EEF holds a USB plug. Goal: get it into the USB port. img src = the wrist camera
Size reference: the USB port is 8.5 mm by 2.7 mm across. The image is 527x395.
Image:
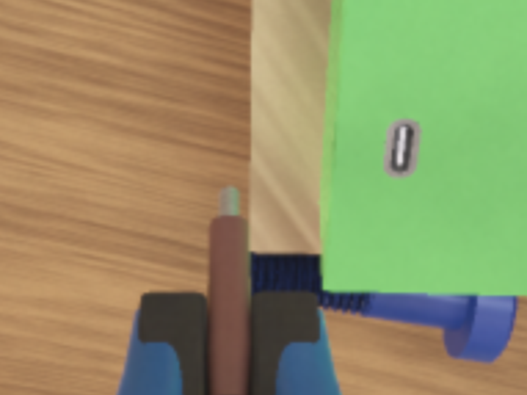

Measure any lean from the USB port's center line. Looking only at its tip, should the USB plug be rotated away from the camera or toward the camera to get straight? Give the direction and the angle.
Away from the camera, 3°
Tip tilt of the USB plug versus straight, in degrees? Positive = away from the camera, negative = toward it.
-3°
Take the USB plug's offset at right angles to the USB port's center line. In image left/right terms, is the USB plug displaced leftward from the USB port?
Yes
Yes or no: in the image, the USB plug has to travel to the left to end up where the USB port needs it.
No
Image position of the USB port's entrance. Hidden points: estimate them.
[402, 148]
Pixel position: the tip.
[229, 209]
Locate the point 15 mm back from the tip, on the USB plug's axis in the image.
[229, 292]
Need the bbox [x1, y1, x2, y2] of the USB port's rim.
[390, 124, 413, 172]
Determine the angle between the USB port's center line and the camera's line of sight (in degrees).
37
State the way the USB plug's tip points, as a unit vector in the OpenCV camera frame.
[0.00, -0.64, 0.77]
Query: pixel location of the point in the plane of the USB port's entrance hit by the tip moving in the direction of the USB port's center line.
[233, 146]
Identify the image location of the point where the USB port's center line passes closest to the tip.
[411, 212]
